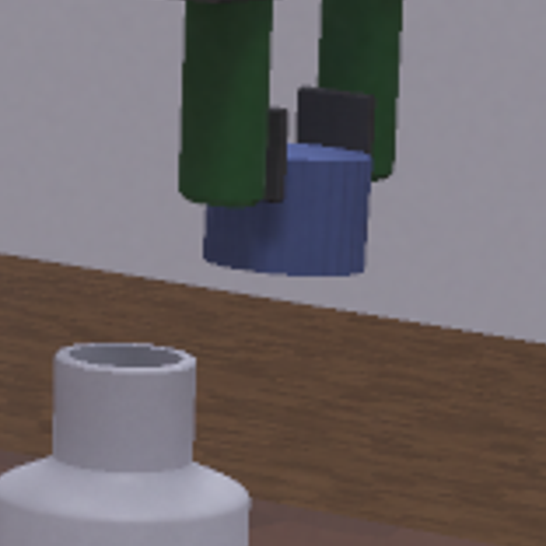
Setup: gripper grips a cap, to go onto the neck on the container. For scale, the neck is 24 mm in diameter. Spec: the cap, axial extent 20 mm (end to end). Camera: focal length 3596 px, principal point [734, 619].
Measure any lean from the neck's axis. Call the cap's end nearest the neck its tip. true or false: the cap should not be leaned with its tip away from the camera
false
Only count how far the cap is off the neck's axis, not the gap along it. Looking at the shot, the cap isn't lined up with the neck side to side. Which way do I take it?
Left
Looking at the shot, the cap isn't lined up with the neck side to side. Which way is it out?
Right
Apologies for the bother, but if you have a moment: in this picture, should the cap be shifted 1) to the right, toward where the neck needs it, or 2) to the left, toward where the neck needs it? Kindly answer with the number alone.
2
